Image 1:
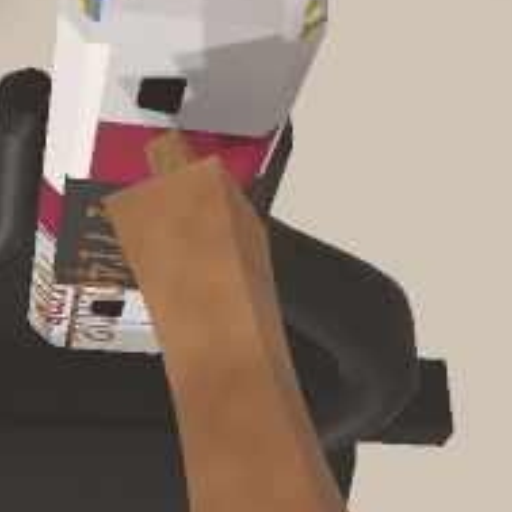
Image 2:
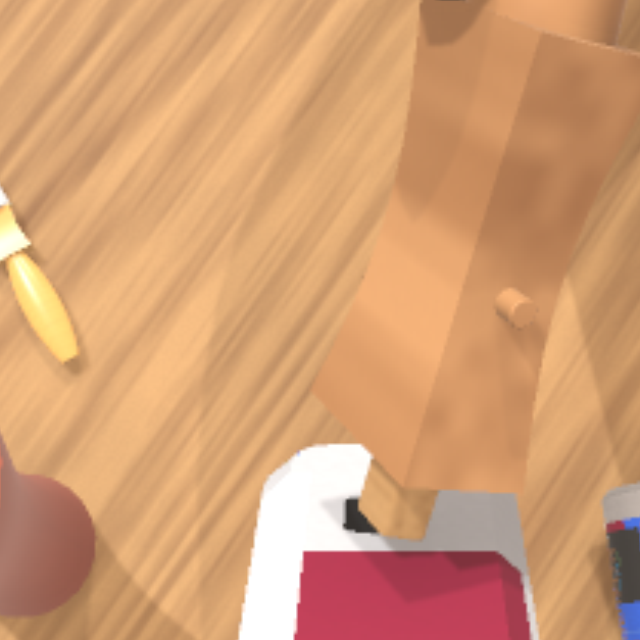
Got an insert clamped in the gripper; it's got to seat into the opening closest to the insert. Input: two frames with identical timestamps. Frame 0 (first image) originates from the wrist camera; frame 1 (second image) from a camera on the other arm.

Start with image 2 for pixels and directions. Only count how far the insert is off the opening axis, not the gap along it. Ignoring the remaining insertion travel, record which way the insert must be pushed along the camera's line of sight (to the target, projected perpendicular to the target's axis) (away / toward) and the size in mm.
Away, 4.5 mm
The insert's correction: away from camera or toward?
Away from the camera.
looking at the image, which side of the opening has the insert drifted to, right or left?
right
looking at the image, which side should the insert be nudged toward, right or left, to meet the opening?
left
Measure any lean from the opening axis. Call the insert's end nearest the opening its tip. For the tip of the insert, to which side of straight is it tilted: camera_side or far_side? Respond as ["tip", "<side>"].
["tip", "camera_side"]
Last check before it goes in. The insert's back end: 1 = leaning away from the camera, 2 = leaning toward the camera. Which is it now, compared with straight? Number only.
1
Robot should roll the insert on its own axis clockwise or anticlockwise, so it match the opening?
clockwise
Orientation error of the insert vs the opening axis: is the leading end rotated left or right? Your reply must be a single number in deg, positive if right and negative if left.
-16
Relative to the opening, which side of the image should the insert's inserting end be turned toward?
Right
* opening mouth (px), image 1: (160, 94)
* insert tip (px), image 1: (169, 148)
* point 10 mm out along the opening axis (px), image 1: (154, 218)
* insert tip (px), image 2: (388, 521)
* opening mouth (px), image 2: (368, 514)
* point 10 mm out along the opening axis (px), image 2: (367, 380)
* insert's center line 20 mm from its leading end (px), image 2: (477, 228)
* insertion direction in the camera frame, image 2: [0.00, 0.91, 0.42]
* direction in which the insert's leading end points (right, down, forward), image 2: [-0.27, 0.91, 0.32]
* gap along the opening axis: 2.0 mm
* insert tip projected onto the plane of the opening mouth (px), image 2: (388, 548)
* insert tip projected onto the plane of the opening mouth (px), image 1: (171, 125)
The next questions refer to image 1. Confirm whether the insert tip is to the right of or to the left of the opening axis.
right
